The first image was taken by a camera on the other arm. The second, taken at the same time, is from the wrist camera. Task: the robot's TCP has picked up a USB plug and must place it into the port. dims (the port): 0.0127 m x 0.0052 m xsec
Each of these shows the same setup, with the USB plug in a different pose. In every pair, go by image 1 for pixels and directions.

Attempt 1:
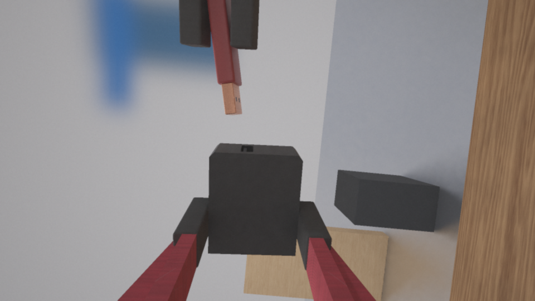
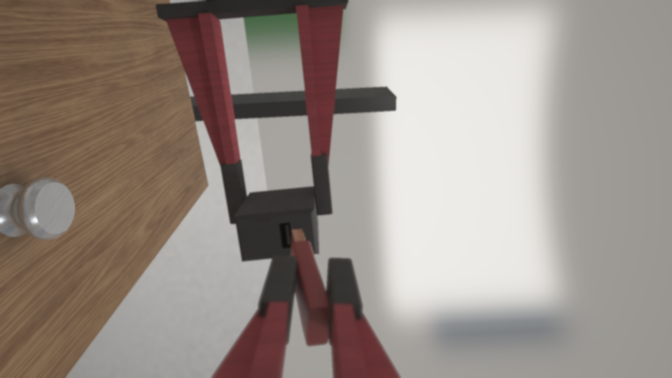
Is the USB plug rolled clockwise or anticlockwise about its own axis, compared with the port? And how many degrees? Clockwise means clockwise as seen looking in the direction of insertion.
9° clockwise
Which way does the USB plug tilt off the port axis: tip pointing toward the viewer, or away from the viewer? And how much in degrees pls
8° toward

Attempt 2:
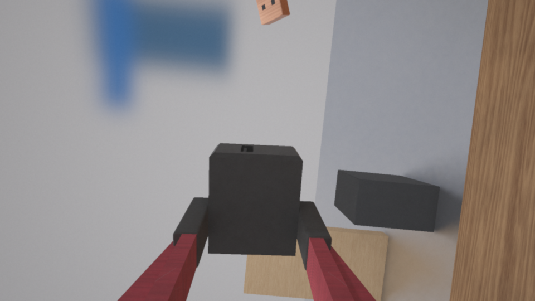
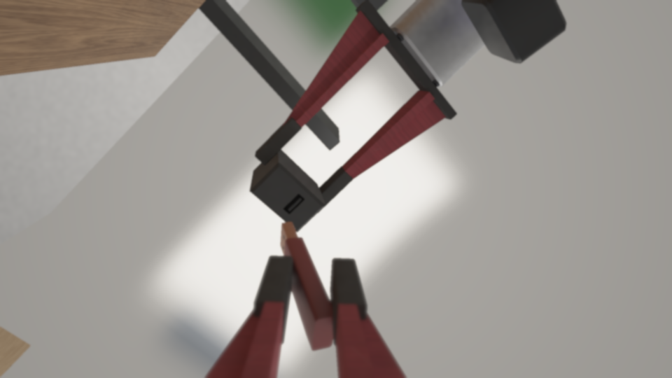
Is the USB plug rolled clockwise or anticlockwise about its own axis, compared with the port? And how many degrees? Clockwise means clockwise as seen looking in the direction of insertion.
42° anticlockwise
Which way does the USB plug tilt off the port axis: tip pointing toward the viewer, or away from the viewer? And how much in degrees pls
0°

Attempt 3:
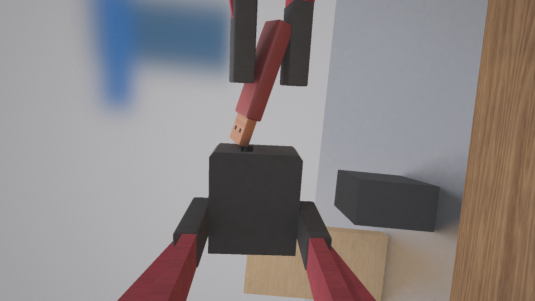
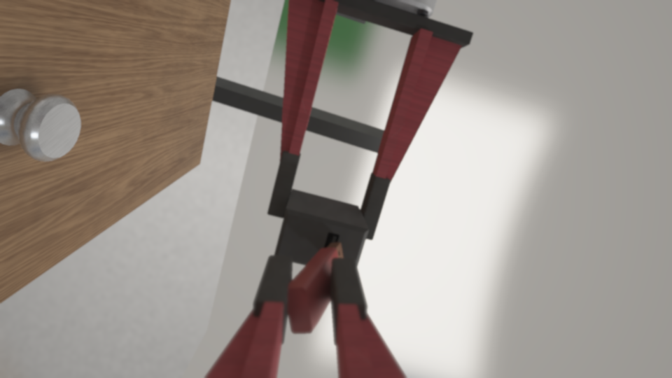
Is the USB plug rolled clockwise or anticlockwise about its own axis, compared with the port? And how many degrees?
25° anticlockwise
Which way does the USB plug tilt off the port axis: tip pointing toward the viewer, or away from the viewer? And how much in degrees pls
0°

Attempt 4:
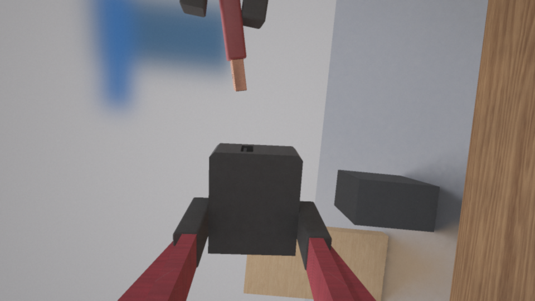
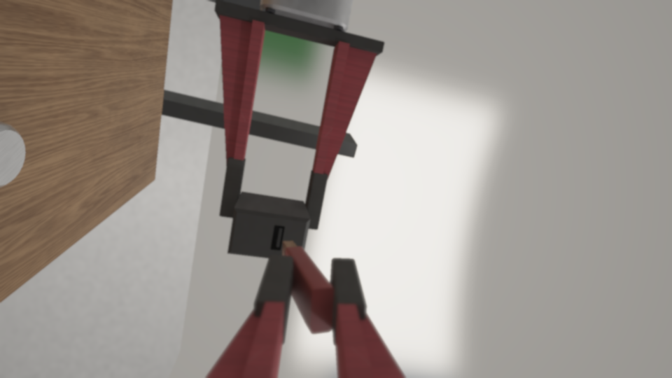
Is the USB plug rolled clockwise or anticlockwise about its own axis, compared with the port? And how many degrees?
8° anticlockwise
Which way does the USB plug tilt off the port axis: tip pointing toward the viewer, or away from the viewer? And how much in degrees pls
3° away

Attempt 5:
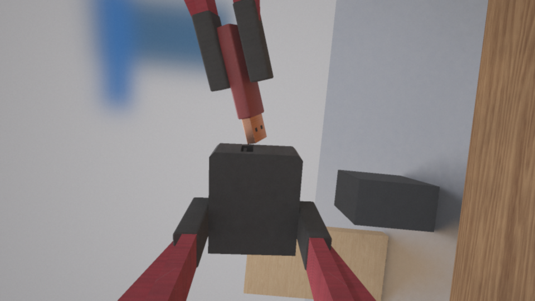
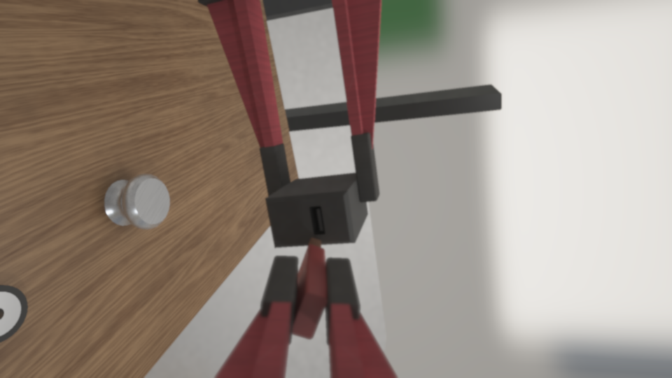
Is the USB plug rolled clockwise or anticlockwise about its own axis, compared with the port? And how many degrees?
29° clockwise

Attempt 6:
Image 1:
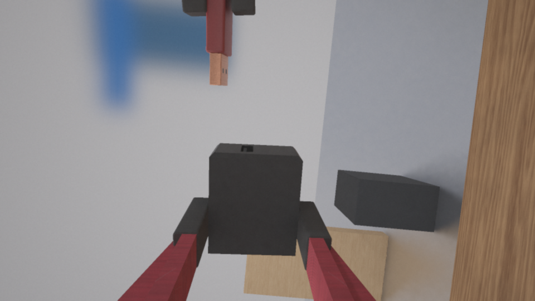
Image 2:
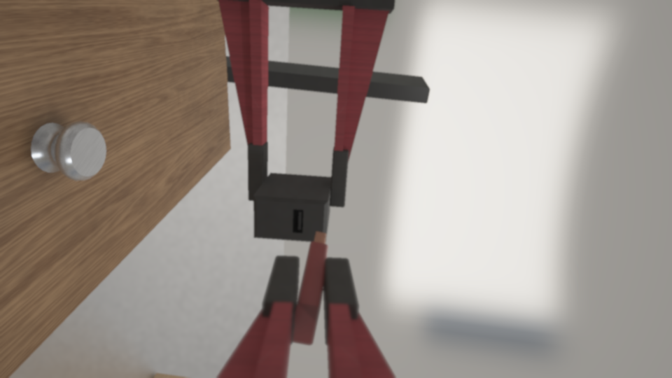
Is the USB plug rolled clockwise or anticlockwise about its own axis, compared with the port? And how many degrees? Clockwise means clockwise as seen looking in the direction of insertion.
7° clockwise
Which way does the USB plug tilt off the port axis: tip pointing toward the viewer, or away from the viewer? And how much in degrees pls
0°
